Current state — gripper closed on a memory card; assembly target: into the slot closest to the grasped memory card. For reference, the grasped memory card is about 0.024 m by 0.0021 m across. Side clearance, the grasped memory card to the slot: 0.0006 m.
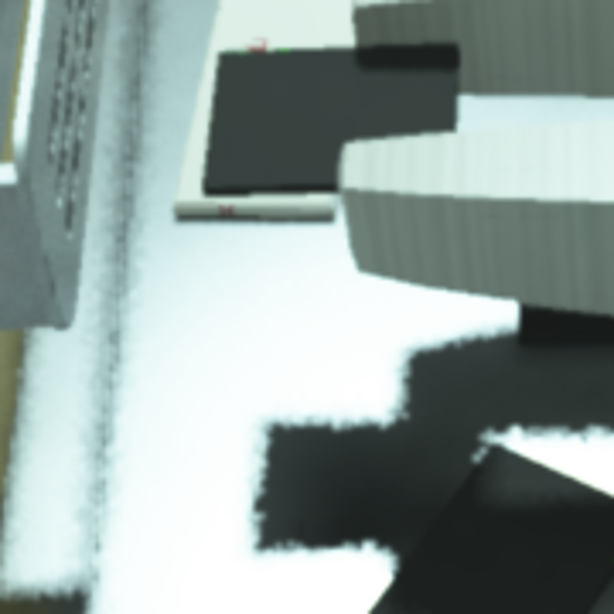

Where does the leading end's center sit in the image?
[210, 122]
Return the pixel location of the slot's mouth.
[66, 126]
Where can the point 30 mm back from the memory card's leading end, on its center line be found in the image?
[441, 115]
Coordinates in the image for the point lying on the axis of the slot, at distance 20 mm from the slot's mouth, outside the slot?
[220, 116]
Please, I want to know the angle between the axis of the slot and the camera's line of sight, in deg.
80°
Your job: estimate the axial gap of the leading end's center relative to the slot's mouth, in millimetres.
18.5 mm
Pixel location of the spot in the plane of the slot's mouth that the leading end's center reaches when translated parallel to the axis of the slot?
[68, 132]
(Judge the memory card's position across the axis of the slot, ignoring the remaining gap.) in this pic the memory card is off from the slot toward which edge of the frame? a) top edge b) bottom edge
b
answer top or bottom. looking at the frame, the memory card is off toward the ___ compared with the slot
bottom
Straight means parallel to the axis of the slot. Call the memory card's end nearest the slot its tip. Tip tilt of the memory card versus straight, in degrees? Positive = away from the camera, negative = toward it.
+2°
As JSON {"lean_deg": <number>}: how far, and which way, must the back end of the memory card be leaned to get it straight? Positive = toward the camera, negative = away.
{"lean_deg": -2}
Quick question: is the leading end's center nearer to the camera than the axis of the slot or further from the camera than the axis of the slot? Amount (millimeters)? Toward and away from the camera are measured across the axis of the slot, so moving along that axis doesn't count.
Hard to tell from this view: probably between 2.0 mm nearer and 8.0 mm further. A closer look or another angle would help.
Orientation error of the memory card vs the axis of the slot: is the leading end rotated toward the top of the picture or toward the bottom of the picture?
Up
